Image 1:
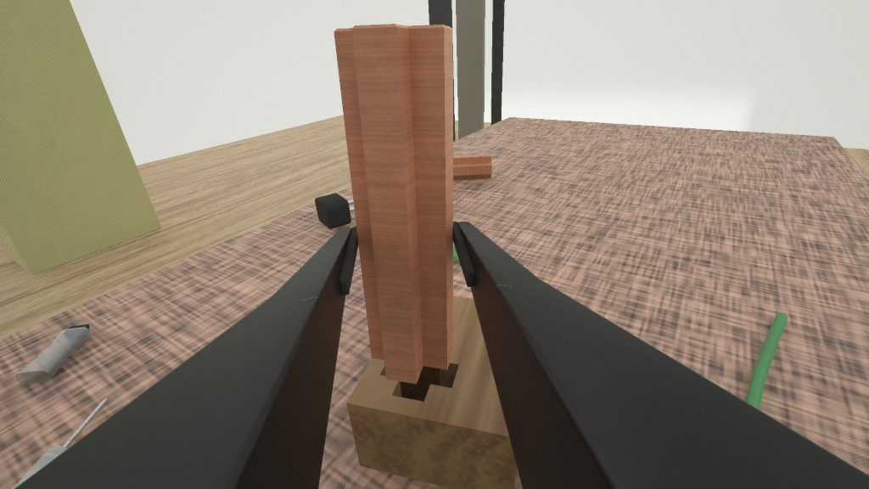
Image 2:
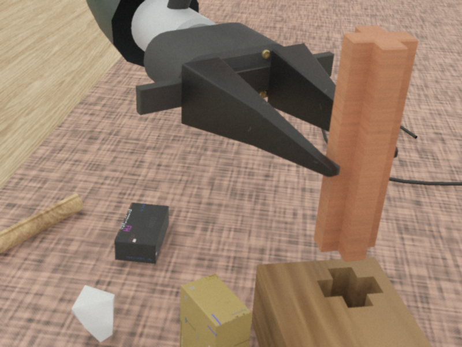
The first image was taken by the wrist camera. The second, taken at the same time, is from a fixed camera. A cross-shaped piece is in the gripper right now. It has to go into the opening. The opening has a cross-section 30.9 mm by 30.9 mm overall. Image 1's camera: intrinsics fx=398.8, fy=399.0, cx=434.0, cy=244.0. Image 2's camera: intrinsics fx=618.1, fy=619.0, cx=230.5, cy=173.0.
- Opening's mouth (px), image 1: x=419, y=369
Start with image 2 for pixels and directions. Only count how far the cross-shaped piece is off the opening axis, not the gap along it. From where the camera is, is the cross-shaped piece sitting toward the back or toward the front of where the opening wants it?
back
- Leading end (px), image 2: x=343, y=243
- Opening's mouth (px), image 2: x=349, y=286
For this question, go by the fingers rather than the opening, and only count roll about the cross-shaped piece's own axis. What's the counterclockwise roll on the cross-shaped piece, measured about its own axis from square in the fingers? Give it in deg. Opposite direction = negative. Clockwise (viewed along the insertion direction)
-19
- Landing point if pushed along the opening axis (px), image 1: x=416, y=390
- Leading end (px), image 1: x=412, y=355
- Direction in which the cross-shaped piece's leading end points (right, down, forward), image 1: [0.02, 0.90, 0.43]
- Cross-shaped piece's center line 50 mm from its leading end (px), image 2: x=359, y=157
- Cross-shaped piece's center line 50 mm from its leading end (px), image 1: x=405, y=232
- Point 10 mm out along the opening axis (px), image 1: x=418, y=351
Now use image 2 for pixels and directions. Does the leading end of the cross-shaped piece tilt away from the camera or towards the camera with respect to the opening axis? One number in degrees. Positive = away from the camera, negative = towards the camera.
2
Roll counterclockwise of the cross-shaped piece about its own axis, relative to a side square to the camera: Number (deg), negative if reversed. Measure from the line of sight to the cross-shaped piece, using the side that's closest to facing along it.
27
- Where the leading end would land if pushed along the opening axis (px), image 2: x=338, y=273
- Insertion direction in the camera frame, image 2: [-0.06, 0.88, 0.48]
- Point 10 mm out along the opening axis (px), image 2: x=352, y=270
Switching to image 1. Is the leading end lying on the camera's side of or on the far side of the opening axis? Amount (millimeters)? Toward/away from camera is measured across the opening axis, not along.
Camera's side, 11.0 mm
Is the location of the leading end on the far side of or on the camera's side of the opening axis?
Camera's side
